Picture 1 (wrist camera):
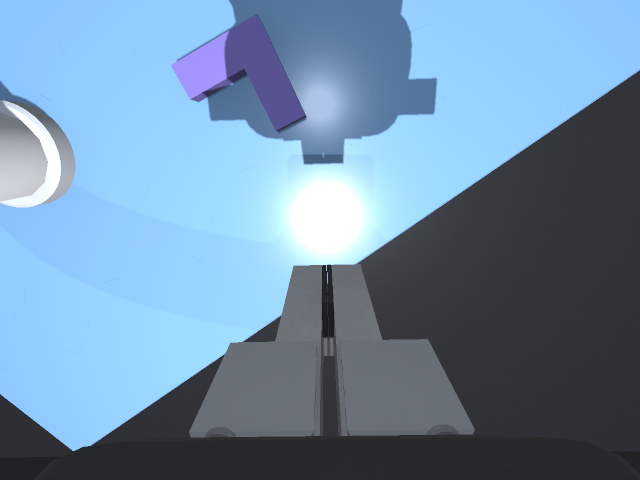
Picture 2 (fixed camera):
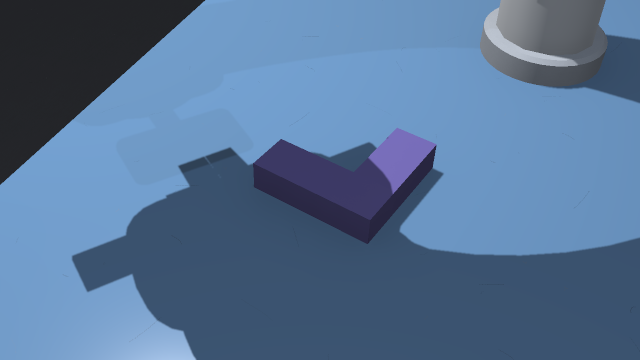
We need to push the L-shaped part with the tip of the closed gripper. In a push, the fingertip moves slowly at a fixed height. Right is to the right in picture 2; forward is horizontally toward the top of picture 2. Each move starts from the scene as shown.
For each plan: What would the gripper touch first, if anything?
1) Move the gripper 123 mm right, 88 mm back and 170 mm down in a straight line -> The L-shaped part
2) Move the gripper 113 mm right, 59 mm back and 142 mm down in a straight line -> Nothing
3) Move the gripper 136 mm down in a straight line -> Nothing
